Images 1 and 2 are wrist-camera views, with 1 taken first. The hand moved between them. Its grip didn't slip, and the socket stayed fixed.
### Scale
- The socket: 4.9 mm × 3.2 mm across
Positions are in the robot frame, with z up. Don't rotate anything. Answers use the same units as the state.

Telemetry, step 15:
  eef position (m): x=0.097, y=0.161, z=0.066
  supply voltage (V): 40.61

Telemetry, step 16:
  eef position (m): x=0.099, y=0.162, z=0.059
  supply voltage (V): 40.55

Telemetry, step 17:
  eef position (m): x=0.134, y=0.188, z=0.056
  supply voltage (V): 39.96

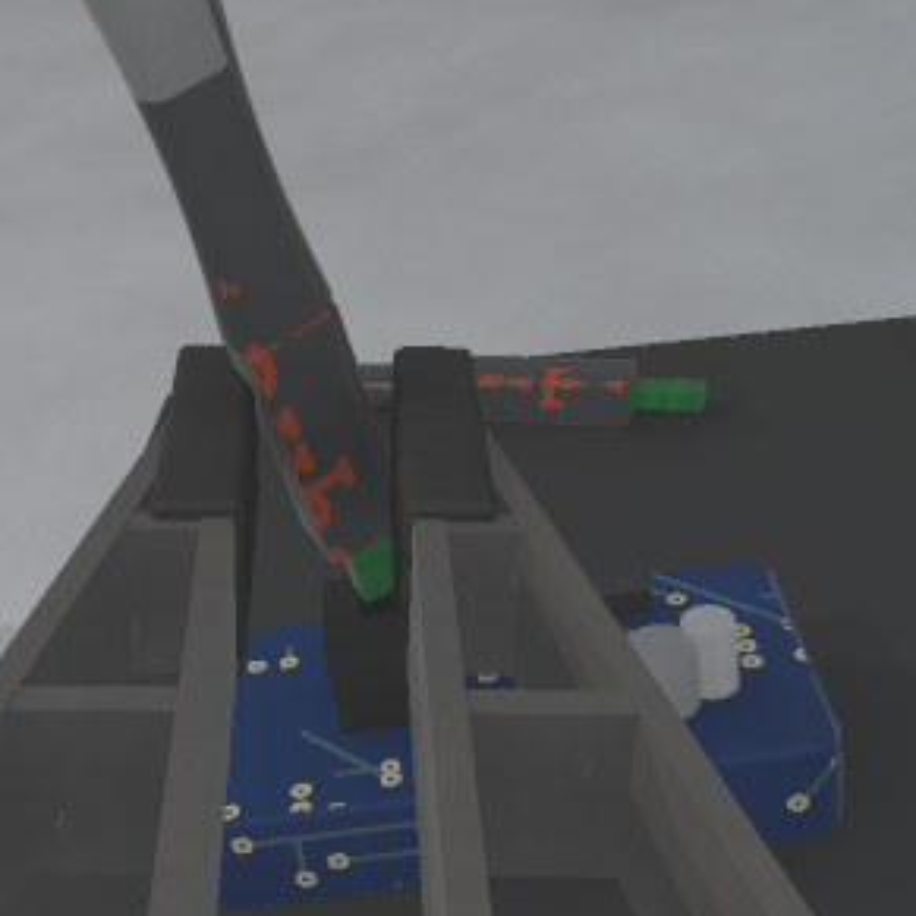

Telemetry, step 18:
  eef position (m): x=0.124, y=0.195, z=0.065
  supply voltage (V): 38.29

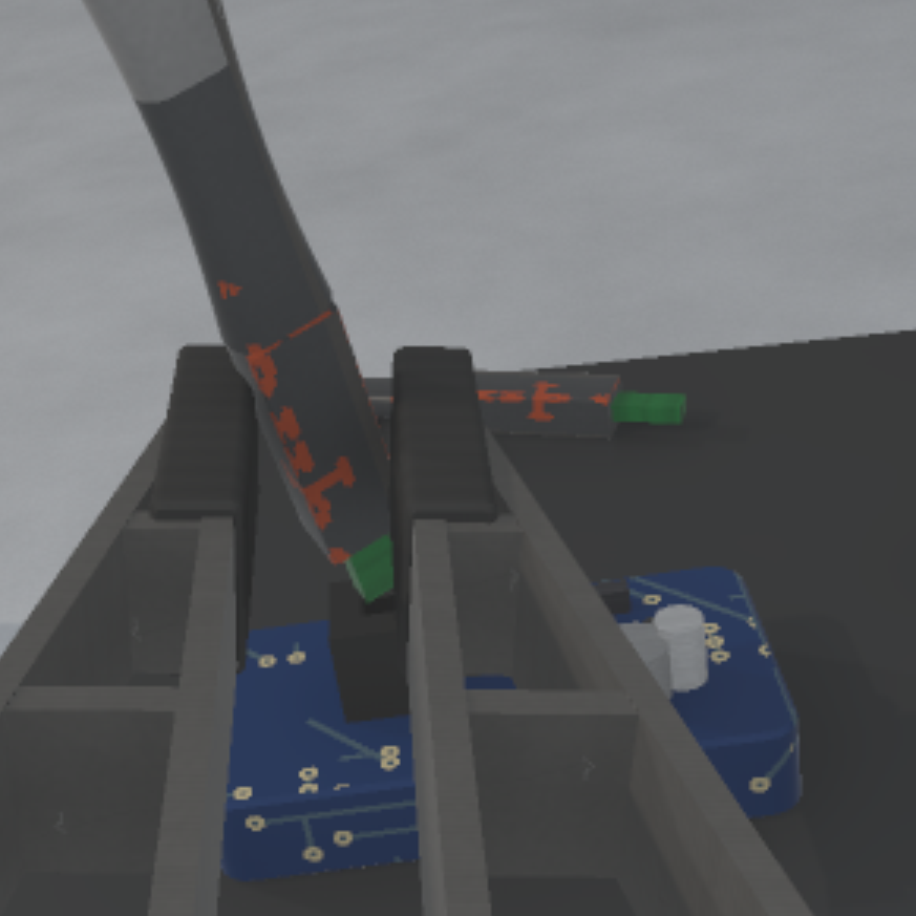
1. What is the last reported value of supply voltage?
38.29 V
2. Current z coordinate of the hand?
0.065
